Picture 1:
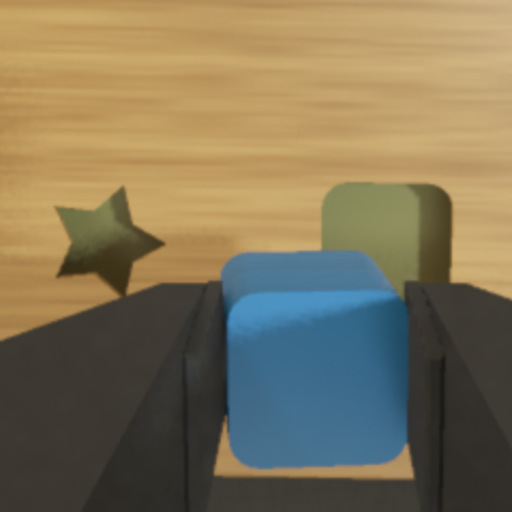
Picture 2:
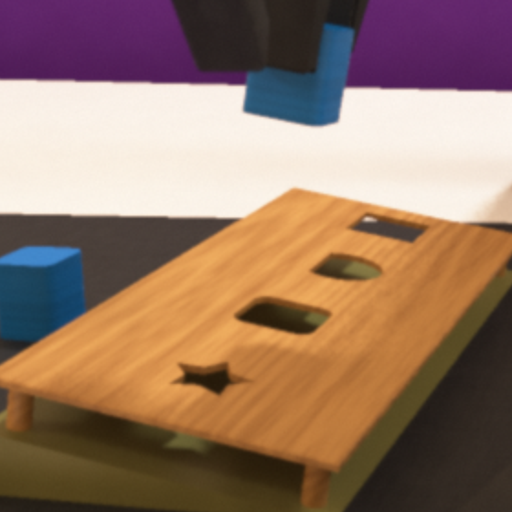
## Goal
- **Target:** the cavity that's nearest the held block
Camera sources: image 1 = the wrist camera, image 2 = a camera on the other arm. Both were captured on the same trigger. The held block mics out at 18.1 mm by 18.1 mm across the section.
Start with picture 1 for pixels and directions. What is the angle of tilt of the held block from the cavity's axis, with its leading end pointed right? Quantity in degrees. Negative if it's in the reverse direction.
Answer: -5.8

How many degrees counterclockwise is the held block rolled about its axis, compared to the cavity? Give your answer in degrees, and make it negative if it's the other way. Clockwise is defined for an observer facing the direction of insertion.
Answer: 1.0
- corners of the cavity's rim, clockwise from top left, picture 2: (228,318), (260,293), (337,311), (308,337)

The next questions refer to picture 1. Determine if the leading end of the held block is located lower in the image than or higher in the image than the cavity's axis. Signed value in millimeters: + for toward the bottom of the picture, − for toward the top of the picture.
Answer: 0
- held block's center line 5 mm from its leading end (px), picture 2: (294,94)
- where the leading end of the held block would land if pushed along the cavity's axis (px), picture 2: (265,332)
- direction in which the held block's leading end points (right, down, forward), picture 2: [-0.17, 0.98, 0.13]
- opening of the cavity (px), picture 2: (283,315)
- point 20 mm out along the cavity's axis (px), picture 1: (394,274)
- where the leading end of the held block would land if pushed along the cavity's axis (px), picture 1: (303,248)
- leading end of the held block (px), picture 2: (291,117)
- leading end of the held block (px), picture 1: (299,328)
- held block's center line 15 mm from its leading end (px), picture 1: (313,364)
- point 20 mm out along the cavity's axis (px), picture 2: (293,234)
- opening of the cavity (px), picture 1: (386,247)

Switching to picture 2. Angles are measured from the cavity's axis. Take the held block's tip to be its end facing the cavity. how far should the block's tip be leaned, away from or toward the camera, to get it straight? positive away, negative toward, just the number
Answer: +5.4°

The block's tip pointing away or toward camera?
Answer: toward
